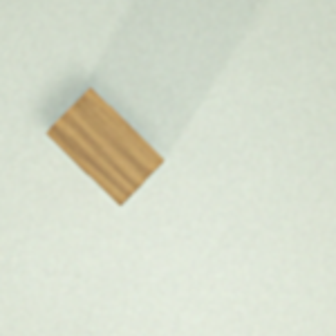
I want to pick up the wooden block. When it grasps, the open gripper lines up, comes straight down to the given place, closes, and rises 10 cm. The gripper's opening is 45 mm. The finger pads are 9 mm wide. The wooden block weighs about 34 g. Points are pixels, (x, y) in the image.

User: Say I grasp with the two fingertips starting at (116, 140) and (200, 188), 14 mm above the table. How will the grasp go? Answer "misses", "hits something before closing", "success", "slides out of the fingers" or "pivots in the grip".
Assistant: hits something before closing
